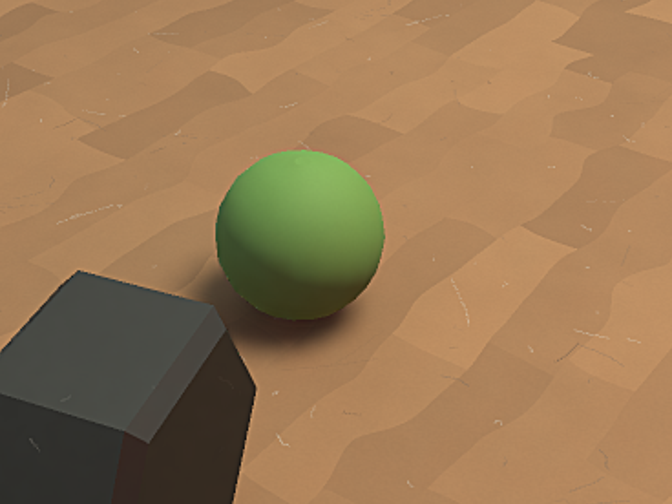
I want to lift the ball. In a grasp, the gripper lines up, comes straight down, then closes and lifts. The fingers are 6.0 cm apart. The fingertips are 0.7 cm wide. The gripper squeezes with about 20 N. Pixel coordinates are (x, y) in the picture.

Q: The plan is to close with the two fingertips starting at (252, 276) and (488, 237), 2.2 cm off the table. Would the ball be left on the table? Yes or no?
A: Yes
